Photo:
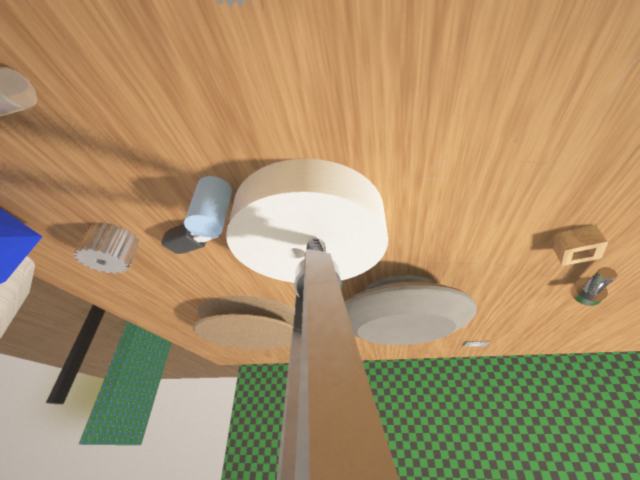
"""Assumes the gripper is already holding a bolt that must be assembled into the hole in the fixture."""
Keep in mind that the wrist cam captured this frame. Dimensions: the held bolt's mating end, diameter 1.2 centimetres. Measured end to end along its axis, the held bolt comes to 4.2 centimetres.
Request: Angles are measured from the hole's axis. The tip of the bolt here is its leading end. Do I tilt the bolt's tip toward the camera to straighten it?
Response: Yes.
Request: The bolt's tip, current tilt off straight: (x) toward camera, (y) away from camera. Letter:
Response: y
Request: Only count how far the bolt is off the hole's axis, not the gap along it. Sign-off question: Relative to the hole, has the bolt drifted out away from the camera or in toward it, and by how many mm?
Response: In toward the camera, 16 mm
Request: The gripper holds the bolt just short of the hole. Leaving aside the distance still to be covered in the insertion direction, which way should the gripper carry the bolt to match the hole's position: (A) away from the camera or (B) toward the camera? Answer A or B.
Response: A
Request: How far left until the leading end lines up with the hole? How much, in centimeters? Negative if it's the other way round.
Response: 1.2
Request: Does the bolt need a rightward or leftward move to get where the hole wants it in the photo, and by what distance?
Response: Leftward, 12 mm
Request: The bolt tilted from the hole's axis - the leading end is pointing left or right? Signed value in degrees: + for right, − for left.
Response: -1
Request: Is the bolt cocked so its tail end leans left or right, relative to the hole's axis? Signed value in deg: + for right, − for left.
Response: 1
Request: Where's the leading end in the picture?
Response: (315, 246)
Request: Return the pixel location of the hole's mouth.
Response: (295, 253)
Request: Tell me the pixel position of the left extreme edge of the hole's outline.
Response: (286, 253)
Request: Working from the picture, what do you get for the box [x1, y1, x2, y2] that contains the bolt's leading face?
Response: [306, 238, 325, 254]
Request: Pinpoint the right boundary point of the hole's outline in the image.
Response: (305, 253)
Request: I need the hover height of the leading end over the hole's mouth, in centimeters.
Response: 0.5 cm
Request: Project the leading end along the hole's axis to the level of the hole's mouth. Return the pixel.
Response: (316, 240)
